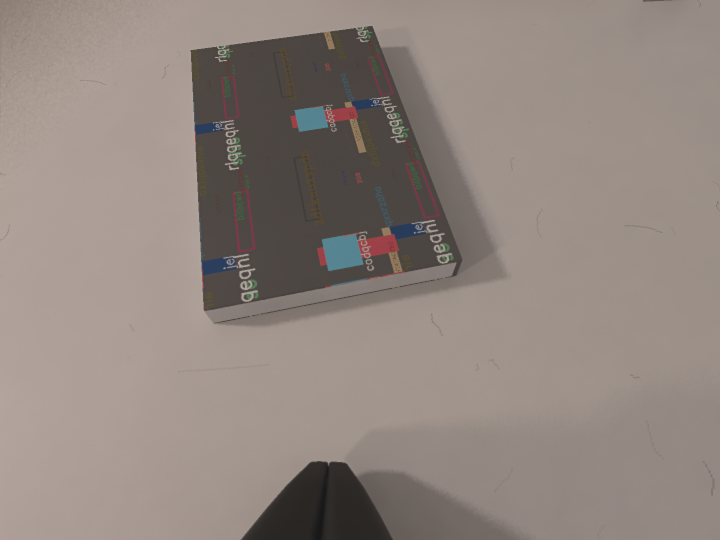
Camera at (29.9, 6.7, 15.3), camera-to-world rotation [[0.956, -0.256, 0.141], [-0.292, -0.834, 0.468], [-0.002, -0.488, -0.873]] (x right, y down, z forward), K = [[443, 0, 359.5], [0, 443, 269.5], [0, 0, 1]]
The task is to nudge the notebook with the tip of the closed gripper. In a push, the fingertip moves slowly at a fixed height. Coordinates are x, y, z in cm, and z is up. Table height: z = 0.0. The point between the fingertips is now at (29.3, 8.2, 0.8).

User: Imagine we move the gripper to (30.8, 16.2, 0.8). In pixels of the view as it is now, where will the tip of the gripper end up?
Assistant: (313, 240)

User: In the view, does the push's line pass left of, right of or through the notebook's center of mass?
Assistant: Through it

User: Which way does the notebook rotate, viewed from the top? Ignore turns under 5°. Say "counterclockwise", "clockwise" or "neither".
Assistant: neither

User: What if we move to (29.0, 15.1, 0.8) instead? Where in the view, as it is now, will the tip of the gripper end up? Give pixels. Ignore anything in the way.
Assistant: (271, 276)
